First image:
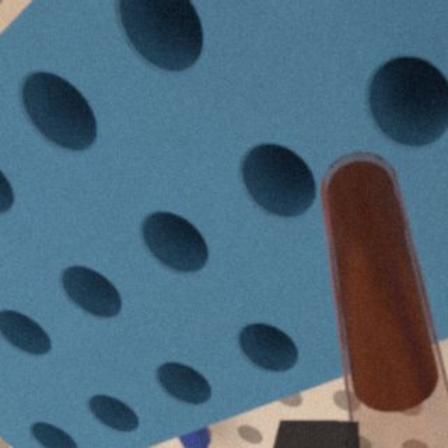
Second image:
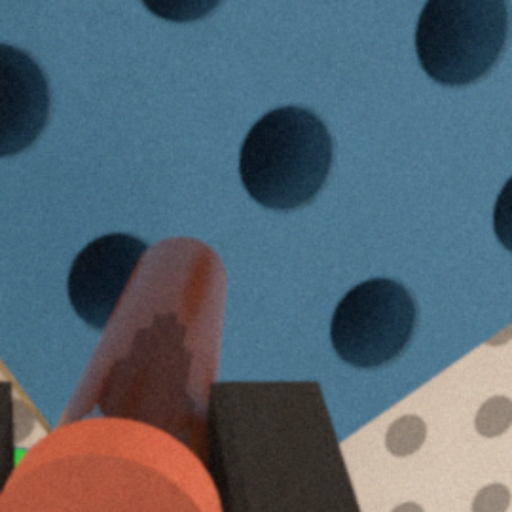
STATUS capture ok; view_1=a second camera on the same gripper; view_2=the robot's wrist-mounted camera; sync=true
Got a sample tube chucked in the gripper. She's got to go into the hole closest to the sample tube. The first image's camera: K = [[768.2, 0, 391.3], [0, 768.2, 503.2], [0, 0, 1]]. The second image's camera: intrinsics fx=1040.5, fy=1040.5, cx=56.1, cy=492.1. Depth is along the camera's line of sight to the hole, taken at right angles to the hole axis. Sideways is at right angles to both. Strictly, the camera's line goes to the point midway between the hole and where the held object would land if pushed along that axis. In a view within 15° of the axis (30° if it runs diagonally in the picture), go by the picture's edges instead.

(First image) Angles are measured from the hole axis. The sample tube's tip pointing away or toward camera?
away
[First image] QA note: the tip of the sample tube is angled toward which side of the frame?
Left
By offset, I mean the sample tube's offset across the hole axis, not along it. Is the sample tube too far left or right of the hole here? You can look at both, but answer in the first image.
left
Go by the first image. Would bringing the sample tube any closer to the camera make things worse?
No
